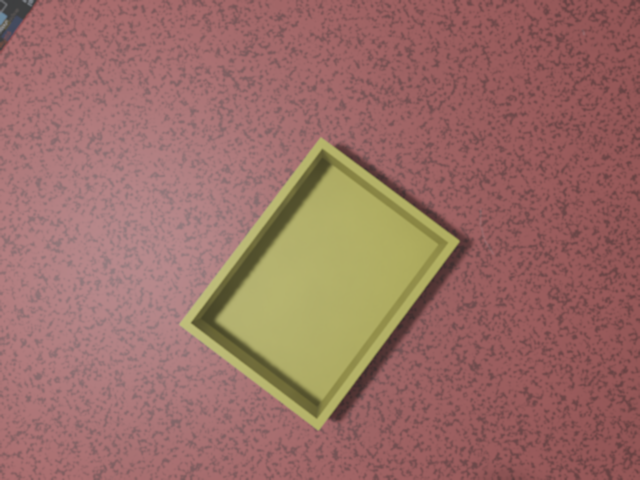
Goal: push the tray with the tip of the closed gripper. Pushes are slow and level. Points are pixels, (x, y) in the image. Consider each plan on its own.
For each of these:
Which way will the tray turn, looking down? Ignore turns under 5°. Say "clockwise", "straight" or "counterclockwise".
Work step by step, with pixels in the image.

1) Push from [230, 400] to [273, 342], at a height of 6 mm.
Center of mass: [319, 281]
The line of the push goes through the center of mass.
That leaves almost no lever to turn it.
Answer: straight

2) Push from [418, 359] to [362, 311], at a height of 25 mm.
Center of mass: [319, 281]
Looking along the push, its line passes 3 mm right of the center of mass.
That leaves almost no lever to turn it.
Answer: straight

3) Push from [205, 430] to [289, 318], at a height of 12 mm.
Center of mass: [319, 281]
Looking along the push, its line passes 1 mm left of the center of mass.
That leaves almost no lever to turn it.
Answer: straight

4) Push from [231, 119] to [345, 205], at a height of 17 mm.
Center of mass: [319, 281]
Looking along the push, its line passes 41 mm left of the center of mass.
Pushing on the left turns it clockwise.
Answer: clockwise

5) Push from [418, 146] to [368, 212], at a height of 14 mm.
Center of mass: [319, 281]
Looking along the push, its line passes 1 mm right of the center of mass.
That leaves almost no lever to turn it.
Answer: straight

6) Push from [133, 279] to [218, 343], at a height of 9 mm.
Center of mass: [319, 281]
Looking along the push, its line passes 60 mm right of the center of mass.
Pushing on the right turns it counterclockwise.
Answer: counterclockwise
